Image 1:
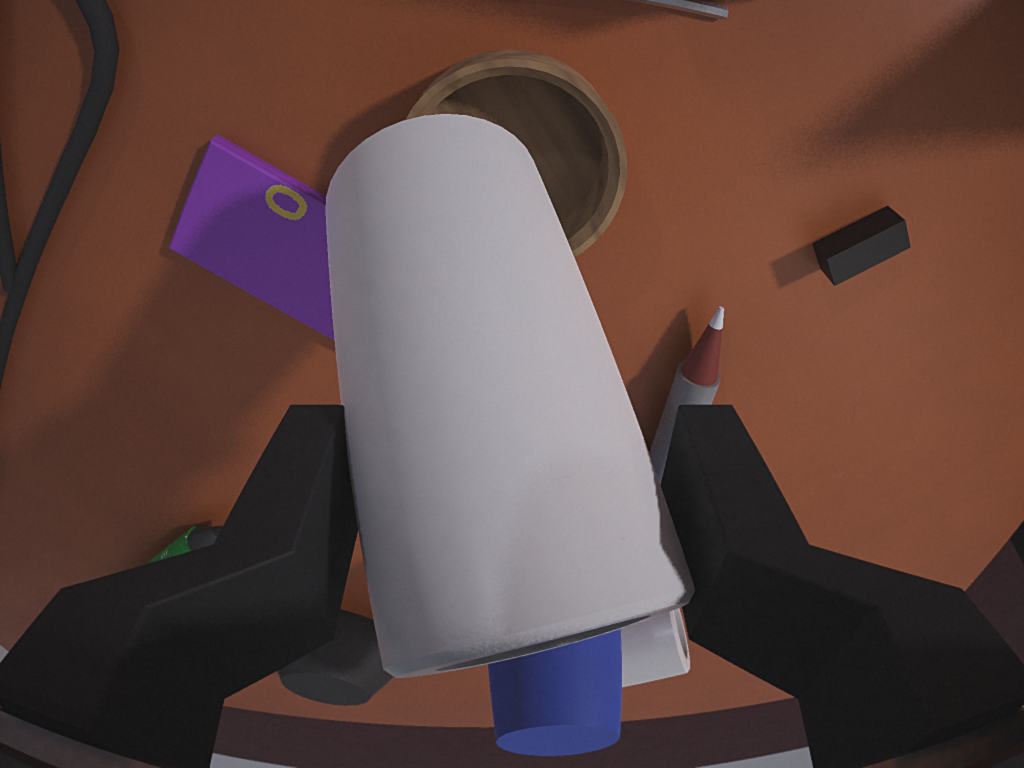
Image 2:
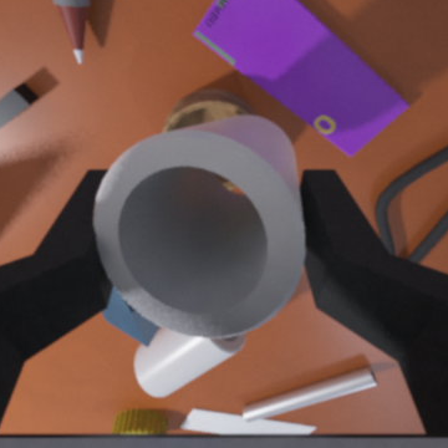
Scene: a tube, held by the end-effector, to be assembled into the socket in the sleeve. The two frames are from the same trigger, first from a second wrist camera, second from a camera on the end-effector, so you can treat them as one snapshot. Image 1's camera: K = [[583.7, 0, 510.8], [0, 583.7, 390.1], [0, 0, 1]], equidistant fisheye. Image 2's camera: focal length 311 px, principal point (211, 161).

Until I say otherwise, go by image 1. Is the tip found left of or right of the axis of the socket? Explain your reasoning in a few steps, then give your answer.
Tip at (433, 203), socket at (510, 173)
Gap along the axis ≈ 12.3 mm
Pushed straight in, it lands at (440, 180)
Its miss has a component of 67.7 px left
Scale that way ≈ 4.94 px/mm
Offset = 67.7 / 4.94 = 13.7 mm
Answer: Left
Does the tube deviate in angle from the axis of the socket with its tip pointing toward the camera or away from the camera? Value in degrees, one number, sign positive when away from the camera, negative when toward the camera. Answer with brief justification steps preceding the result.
If it were straight, the tube would be seen about 23° from end-on
It's seen about 43° from end-on
Its back end leans 43 - 23 = 20° away from the camera, so its tip points toward the camera
Answer: -20
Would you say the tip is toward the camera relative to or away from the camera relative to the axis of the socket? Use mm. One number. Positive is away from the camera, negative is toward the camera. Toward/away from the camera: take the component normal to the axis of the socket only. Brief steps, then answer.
Image 1: tip at (433, 203), socket at (510, 173)
Image 2: tip at (246, 163), socket at (212, 151)
Let g be the gap along the axis, d the offset away from image 1's camera, and s the offset to the right in image 1
s ≈ -13.7 mm
In image 1 it looks 5.3 mm out along the axis: 0.33 g + 0.93 d + 0.16 s = 5.3
In image 2 it looks 5.1 mm out along the axis: 0.5 g - 0.85 d - 0.16 s = 5.1
Solving: g = 12.2 mm, d = 3.7 mm
Answer: 3.7
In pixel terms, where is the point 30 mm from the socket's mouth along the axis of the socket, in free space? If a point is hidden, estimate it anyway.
(510, 236)
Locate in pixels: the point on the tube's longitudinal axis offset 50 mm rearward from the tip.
(493, 450)
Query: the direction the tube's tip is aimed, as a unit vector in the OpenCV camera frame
[-0.24, -0.86, 0.46]
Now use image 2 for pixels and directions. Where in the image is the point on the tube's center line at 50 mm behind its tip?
(221, 197)
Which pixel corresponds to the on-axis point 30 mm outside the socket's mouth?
(212, 191)
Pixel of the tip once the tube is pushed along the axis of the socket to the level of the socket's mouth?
(243, 148)
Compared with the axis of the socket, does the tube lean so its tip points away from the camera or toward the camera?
Away
